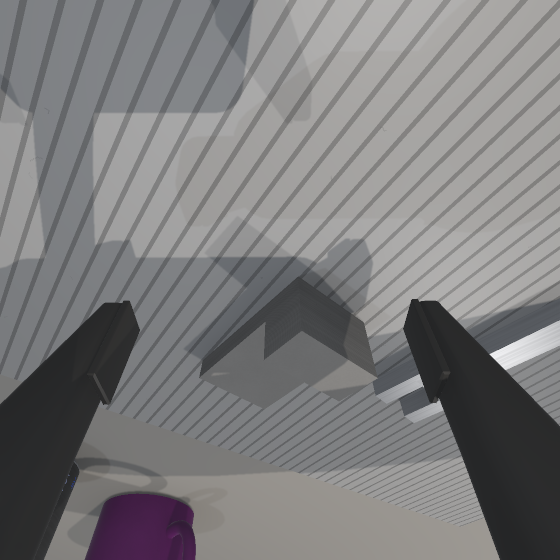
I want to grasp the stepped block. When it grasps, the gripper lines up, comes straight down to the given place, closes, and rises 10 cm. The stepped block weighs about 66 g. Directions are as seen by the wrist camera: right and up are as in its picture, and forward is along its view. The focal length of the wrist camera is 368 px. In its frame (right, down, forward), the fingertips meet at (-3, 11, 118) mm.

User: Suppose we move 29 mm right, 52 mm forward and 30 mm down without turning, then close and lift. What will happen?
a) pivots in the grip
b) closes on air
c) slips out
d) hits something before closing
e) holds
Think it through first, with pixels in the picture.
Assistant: Open fingertips: (242, 369) and (430, 368)
Their height above the table: 31 mm
Way in: clear.
The fingers overlap it by 5 mm from their tips.
Width at the pads: 41 mm
Once gripped, the pads press on it about 10° from head-on.
Weight: about 66 g
Center of mass: (292, 350), 19 mm horizontally from the middle of where it's gripped
The pads can hold that.
Answer: e
